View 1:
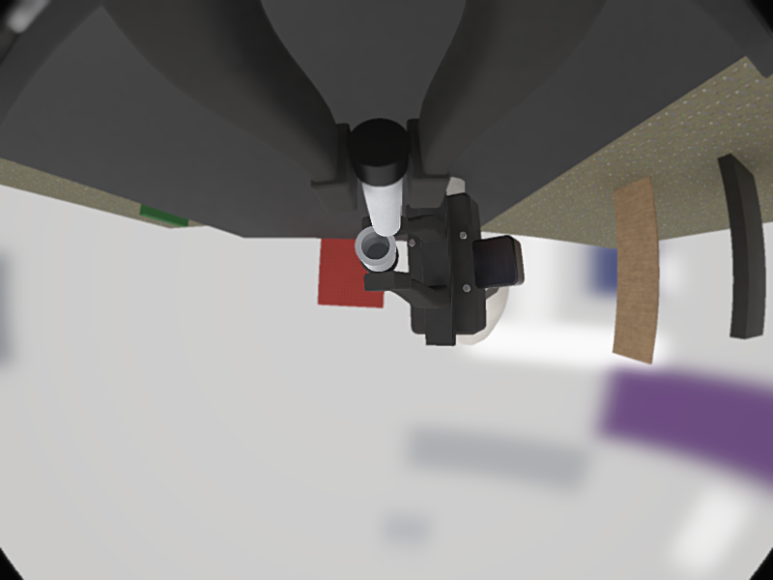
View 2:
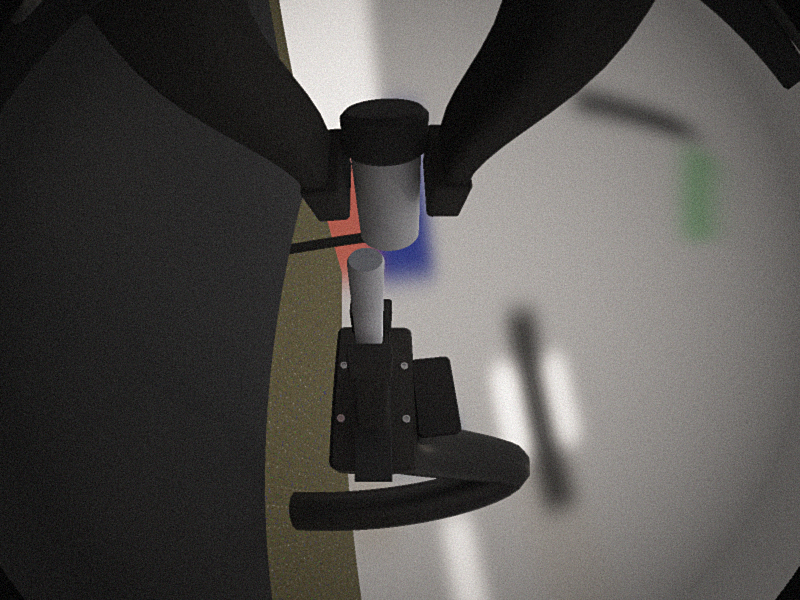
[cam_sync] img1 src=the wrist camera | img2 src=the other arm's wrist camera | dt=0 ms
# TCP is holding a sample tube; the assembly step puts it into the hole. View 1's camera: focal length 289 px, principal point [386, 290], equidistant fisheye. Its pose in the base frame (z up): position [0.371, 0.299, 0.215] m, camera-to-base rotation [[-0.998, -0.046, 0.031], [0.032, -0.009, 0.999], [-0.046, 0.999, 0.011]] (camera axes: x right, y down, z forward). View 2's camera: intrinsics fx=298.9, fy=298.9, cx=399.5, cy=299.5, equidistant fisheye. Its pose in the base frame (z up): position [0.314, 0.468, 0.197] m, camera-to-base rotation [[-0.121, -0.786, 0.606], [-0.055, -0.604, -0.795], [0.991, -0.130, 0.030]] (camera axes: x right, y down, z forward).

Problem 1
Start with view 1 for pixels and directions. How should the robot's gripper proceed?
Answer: Tilt the sample tube's rear end 4.2 degrees toward the bottom of the picture, pivoting on its tip. Move the sample tube 4.6 mm to the left and 7.5 mm toward the bottom of the picture. Then slide it straight in.
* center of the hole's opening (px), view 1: [375, 245]
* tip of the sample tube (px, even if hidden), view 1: [386, 223]
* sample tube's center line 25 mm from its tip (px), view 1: [383, 197]
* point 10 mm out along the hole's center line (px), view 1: [373, 240]
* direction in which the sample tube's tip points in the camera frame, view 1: [0.03, 0.10, 0.99]
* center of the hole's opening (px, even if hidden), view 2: [389, 231]
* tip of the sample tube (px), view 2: [365, 259]
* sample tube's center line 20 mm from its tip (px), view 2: [367, 301]
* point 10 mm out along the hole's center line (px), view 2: [391, 256]
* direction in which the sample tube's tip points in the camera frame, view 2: [0.06, -0.61, -0.79]
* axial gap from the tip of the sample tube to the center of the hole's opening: 6.0 mm
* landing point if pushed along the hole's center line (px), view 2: [363, 243]
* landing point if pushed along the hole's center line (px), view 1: [387, 227]
